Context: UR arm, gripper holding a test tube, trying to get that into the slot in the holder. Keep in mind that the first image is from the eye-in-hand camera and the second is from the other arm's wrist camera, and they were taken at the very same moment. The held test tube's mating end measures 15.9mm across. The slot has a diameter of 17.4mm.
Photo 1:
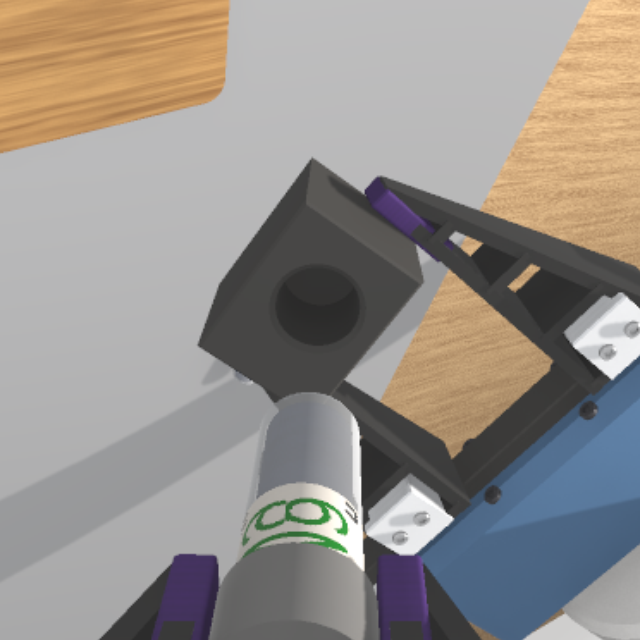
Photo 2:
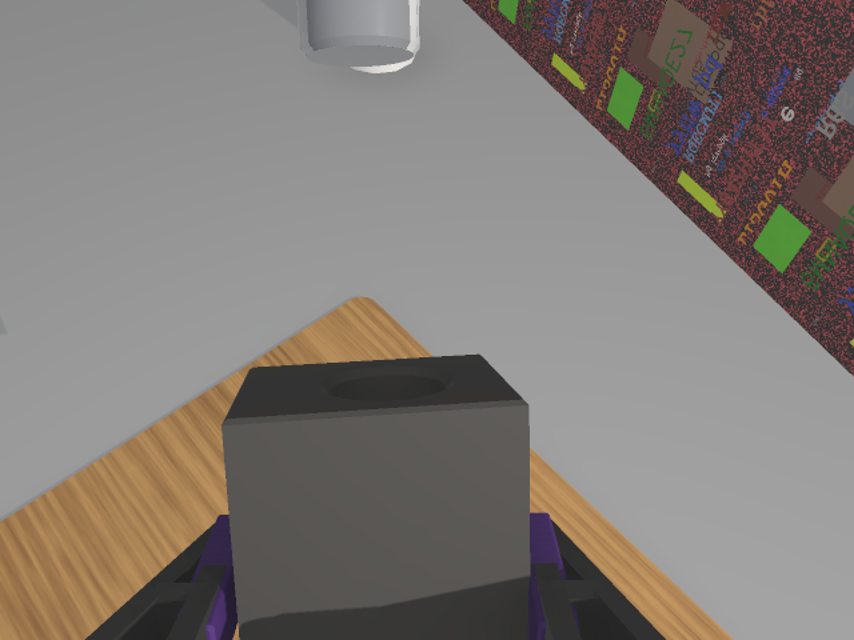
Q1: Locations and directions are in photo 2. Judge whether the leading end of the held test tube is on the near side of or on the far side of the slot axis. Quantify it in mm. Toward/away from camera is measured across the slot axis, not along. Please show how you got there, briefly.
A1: Photo 2: leading end at (360, 56), slot at (387, 381)
Photo 1: leading end at (309, 433), slot at (317, 309)
Let g be the gap along the axis, d the offset away from photo 2's camera, and s the offset to the right in photo 2
s ≈ -1.8 mm
In photo 2 it looks 43.3 mm out along the axis: 0.97 g + 0.25 d = 43.3
In photo 1 it looks 0.2 mm across the axis (right is positive): -0.82 d + 0.57 s = 0.2
Solving: g = 45.0 mm, d = -1.5 mm
Final answer: 1.5 mm to the near side
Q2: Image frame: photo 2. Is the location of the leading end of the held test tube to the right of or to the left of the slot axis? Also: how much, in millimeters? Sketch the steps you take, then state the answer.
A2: Leading end at (360, 56), slot at (387, 381)
Gap along the axis ≈ 45.1 mm
Pushed straight in, it lands at (375, 384)
Its miss has a component of 12.6 px left
Scale that way ≈ 6.89 px/mm
Offset = 12.6 / 6.89 = 1.8 mm
Final answer: 1.8 mm left
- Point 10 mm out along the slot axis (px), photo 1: (316, 329)
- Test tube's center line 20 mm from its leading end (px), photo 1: (304, 508)
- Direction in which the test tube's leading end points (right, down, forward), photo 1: [0.00, -0.36, 0.93]
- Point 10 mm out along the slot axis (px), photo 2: (384, 314)
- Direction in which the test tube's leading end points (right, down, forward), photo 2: [0.03, 0.98, 0.17]
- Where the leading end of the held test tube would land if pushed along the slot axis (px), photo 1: (317, 320)
